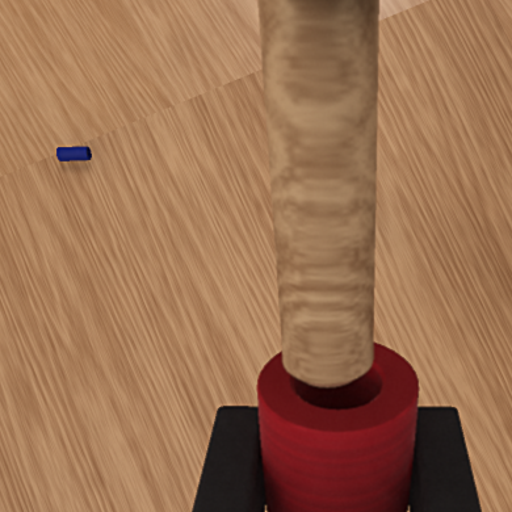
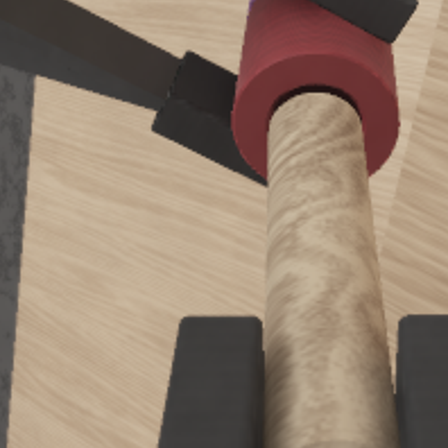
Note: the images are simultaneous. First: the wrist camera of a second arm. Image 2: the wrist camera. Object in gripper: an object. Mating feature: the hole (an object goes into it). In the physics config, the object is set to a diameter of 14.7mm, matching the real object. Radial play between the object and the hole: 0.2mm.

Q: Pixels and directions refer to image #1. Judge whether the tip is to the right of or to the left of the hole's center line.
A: left
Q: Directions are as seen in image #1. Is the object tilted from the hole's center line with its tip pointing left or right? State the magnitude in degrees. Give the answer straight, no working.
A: right, 1 degree
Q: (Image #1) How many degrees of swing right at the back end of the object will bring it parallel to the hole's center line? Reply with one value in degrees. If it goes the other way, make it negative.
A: 1
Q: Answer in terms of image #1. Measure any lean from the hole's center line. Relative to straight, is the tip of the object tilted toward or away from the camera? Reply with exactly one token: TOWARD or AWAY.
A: TOWARD
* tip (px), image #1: [328, 368]
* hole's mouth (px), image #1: [338, 378]
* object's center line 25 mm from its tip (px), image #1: [324, 223]
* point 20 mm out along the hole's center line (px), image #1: [338, 272]
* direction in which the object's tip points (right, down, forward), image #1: [0.01, 0.88, 0.48]
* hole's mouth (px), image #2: [316, 126]
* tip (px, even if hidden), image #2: [315, 126]
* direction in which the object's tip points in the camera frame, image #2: [-0.06, -0.56, 0.83]
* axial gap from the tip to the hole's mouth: 3 mm
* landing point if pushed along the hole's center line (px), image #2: [315, 116]
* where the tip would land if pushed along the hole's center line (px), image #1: [328, 382]
